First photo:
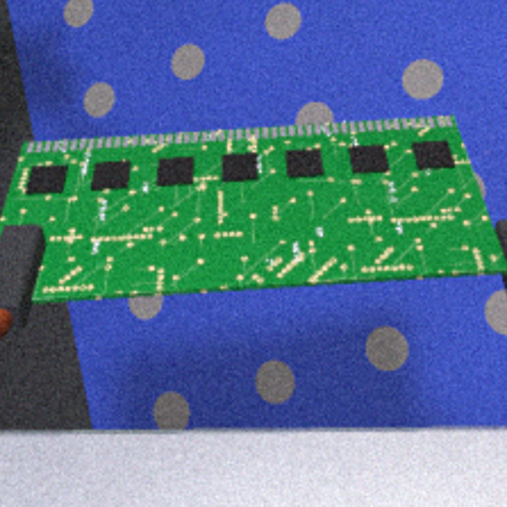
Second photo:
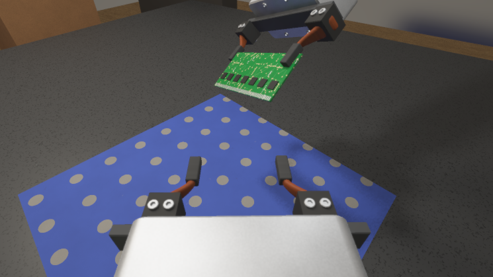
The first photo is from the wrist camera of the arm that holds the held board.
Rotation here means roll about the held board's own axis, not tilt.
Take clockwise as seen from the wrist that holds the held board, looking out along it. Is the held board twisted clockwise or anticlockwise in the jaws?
anticlockwise
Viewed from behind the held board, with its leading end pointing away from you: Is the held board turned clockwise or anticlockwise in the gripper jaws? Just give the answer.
anticlockwise
